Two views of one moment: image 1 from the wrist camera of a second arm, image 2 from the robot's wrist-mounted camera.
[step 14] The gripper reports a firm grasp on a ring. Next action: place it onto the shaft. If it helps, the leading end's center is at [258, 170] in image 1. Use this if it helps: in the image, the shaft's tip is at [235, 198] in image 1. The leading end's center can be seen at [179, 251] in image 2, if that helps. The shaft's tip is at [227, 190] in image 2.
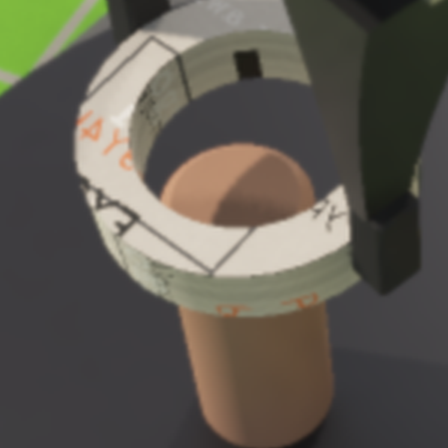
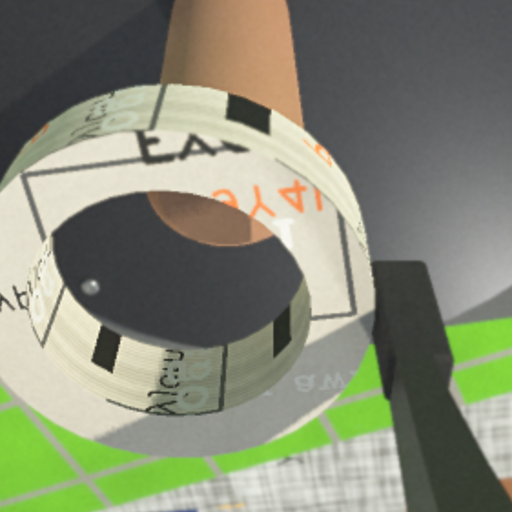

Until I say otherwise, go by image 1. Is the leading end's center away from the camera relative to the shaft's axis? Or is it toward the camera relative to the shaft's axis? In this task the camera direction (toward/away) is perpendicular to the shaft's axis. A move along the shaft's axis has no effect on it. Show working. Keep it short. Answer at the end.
Image 1: leading end at [258, 170], shaft at [235, 198]
Image 2: leading end at [179, 251], shaft at [227, 190]
Let g be the gap along the axis, d the offset away from image 1's camera, and s the offset to the right in image 1
s ≈ 3.8 mm
In image 1 it looks 3.4 mm out along the axis: 0.6 g + 0.8 d - 0.01 s = 3.4
In image 2 it looks -6.1 mm across the axis (right is positive): 0.87 d - 0.5 s = -6.1
Solving: g = 12.2 mm, d = -4.8 mm
Answer: toward
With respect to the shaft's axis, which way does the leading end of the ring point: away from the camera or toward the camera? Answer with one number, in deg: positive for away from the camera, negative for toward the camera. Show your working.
If it were straight, the ring would be seen about 38° from end-on
It's seen about 33° from end-on
Its tail end leans 38 - 33 = 5° toward the camera, so its leading end points away from the camera
Answer: 5
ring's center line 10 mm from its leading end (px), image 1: [249, 132]
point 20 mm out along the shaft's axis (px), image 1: [222, 115]
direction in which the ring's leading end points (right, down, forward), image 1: [0.02, 0.56, 0.83]
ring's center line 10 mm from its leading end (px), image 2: [170, 301]
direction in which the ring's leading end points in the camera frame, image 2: [0.04, -0.44, 0.90]
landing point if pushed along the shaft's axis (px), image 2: [184, 195]
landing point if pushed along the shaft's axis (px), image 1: [265, 219]
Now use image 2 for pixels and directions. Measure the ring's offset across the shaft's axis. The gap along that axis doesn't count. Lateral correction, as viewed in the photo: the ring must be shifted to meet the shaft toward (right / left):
Right
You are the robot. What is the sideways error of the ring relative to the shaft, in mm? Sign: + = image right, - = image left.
-6.0 mm
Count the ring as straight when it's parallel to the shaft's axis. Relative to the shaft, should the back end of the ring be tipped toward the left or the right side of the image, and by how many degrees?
Toward the right side, 3 degrees
